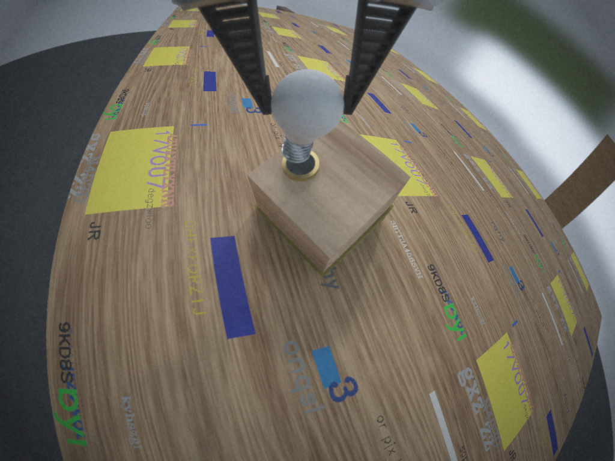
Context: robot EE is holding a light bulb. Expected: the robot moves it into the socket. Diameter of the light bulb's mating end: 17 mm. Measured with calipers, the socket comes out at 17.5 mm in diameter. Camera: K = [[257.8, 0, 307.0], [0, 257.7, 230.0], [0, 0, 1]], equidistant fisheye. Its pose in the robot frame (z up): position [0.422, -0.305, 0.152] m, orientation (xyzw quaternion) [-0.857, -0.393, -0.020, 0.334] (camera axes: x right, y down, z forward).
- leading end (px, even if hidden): (295,152)
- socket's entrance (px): (300,162)
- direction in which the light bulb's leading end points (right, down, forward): [-0.18, 0.37, 0.91]
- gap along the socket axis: 5.0 mm
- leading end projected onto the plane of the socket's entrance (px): (296,157)
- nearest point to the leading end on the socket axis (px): (300,157)

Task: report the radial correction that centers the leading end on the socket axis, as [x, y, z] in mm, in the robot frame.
[4.7, -0.6, -0.2]

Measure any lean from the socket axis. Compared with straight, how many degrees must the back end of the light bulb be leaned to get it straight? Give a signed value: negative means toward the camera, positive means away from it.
-1.8°

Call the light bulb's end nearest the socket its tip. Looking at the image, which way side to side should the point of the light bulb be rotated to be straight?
Right

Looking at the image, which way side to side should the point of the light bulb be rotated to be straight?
Right

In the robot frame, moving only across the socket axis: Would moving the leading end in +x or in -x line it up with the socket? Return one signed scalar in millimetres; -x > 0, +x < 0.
-4.7

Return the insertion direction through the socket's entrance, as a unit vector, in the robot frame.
[0.00, 0.38, -0.93]

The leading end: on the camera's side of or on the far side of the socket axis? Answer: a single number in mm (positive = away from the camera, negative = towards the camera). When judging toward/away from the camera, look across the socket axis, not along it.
+3.9
